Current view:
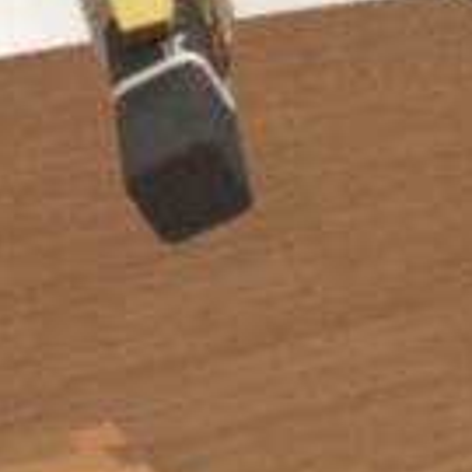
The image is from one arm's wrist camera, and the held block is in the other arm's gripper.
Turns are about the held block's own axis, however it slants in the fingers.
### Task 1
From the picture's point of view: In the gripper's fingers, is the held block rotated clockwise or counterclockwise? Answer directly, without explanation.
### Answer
counterclockwise
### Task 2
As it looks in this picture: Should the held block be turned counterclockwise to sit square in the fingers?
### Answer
no
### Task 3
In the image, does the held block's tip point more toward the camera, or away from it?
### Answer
toward
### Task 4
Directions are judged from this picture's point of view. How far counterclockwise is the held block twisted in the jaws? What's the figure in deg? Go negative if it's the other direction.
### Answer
+14
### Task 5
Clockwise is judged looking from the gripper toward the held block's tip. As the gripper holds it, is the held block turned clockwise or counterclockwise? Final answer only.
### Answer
clockwise
